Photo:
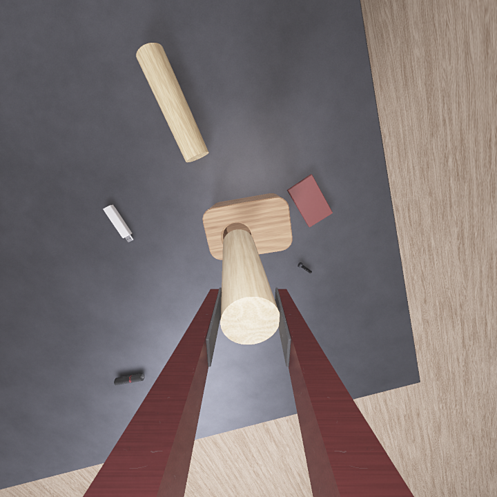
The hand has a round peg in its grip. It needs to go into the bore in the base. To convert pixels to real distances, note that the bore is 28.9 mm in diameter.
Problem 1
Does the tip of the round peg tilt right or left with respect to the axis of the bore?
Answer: left

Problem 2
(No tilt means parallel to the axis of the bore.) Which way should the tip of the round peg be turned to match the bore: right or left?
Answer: Right

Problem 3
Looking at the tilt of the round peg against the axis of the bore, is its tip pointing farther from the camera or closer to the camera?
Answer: closer

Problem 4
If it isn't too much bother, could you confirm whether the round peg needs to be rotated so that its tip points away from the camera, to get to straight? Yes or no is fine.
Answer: Yes

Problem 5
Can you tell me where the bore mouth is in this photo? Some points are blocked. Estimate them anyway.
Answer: [237, 237]

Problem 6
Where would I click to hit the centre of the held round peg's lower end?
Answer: [238, 244]

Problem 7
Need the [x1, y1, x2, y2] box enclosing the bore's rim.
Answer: [222, 223, 251, 250]

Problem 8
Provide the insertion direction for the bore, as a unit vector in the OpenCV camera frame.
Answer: [0.00, -0.32, 0.95]

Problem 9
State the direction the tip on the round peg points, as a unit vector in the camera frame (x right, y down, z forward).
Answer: [-0.10, -0.38, 0.92]

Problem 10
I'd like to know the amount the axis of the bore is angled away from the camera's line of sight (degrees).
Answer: 16

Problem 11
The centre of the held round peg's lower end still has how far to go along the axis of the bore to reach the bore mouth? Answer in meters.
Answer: Can't tell exactly at this size: roughly 0.0160 to 0.0380 m. A closer look would settle it.

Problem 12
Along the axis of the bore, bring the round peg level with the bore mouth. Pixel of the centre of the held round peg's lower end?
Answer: [239, 237]
